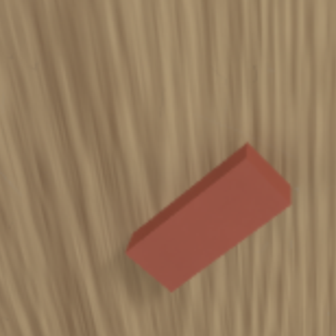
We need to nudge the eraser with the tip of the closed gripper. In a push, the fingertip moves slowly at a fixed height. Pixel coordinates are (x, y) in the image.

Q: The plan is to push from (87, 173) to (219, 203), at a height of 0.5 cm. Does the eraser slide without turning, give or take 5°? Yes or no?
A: No
